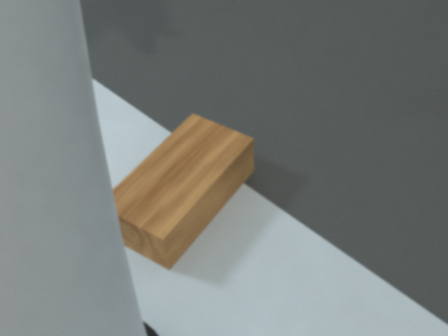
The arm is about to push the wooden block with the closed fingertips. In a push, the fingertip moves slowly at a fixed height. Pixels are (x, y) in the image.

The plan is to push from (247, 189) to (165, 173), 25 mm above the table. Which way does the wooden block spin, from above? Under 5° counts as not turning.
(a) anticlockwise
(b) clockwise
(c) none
a
